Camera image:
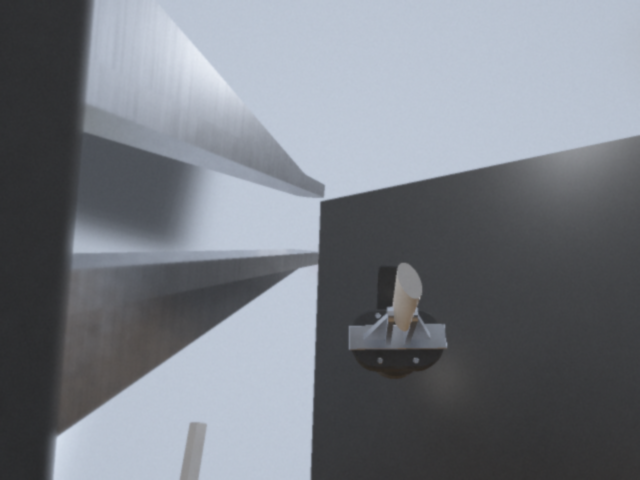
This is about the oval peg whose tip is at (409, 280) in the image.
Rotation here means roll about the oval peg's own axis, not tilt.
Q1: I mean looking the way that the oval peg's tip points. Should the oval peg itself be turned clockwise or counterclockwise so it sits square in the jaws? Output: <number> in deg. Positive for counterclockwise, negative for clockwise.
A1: 20

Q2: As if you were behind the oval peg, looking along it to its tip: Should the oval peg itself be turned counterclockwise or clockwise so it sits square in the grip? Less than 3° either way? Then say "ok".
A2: Counterclockwise

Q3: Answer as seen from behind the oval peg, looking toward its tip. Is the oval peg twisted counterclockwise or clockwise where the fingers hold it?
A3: Clockwise

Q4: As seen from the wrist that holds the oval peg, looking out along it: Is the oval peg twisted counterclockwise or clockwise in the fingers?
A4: Clockwise
